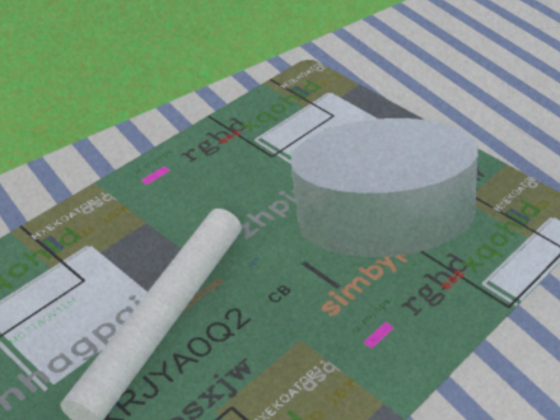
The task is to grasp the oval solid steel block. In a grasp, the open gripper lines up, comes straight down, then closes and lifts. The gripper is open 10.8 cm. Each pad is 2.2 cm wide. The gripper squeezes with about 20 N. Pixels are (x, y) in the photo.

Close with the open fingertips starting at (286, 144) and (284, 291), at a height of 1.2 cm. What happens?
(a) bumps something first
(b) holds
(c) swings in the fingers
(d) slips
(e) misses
d
